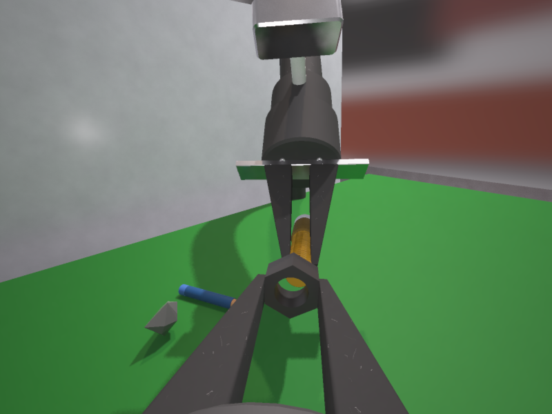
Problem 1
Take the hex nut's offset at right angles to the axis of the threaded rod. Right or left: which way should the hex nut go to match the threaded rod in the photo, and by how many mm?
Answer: Right, 3.9 mm
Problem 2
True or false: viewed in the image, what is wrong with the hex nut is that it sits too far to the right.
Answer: False
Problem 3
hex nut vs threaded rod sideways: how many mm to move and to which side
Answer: 3.9 mm, right
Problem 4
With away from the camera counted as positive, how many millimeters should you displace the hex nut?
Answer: 4.9 mm
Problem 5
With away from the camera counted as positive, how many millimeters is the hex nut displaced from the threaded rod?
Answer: -4.9 mm
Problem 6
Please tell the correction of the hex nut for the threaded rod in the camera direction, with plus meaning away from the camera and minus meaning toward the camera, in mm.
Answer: +4.9 mm
